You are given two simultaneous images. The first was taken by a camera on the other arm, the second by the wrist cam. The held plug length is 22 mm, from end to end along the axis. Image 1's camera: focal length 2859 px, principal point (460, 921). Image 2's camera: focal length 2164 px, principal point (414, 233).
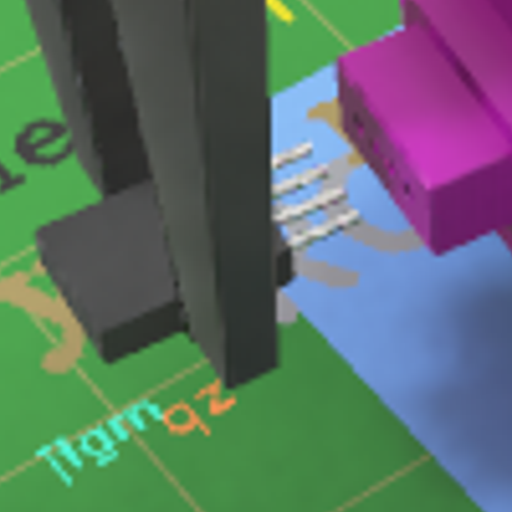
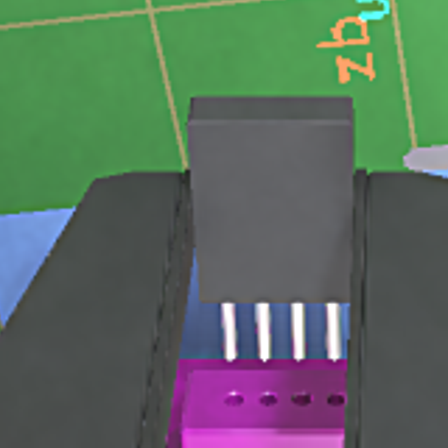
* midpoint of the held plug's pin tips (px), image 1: (334, 181)
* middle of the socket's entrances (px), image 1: (383, 158)
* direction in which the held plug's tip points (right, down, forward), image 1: [0.88, -0.44, 0.20]
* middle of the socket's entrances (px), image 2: (285, 398)
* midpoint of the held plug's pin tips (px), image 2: (282, 355)
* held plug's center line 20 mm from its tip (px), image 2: (271, 128)
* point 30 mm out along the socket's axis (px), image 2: (269, 54)
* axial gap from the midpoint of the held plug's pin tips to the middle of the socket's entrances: 4.1 mm
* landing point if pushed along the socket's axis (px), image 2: (284, 398)
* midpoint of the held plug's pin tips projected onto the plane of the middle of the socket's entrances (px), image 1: (383, 159)
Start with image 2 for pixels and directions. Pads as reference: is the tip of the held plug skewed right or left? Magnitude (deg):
right, 0.1°
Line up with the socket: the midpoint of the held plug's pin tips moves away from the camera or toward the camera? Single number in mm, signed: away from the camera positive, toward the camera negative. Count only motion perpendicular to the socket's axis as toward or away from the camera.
0.0
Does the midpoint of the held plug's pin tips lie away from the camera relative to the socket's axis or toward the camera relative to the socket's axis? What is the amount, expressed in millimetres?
0.0 mm
